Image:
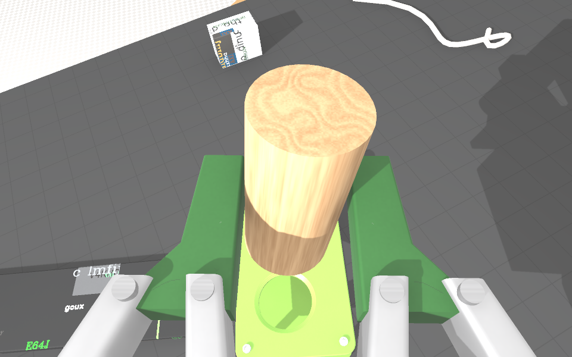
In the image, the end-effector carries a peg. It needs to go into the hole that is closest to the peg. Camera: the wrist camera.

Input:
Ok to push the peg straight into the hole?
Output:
No. Swing the peg's back end 9° left and 5° down in the image, pivoting on its lower end. Shift the peg 7 mm left and 1 mm up in the image. Then slide it straight in.

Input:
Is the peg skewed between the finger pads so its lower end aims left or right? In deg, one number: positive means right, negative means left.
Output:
-6

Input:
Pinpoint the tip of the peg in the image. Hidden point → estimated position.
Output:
x=286, y=235

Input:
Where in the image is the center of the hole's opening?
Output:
x=285, y=300

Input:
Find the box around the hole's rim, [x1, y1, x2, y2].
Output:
[258, 273, 311, 328]

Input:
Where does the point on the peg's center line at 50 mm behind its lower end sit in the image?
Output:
x=308, y=117

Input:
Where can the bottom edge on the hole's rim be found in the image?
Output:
x=285, y=328

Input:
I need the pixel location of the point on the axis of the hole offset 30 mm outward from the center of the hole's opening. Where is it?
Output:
x=279, y=283

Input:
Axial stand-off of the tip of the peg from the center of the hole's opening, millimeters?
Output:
Hard to tell from nearly end-on: probably 77 to 98 mm. A side view would settle it.

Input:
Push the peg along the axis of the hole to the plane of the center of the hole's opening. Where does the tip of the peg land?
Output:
x=299, y=301

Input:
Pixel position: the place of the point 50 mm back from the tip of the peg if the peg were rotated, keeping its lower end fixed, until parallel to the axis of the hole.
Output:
x=266, y=135
